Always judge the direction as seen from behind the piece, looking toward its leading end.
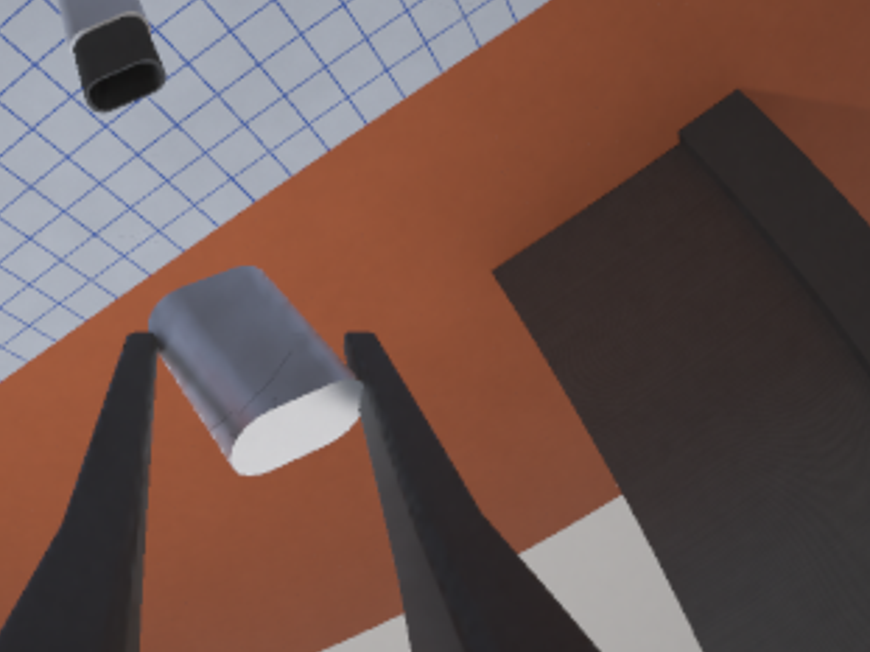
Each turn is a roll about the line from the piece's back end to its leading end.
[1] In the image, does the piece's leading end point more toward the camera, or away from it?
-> Away
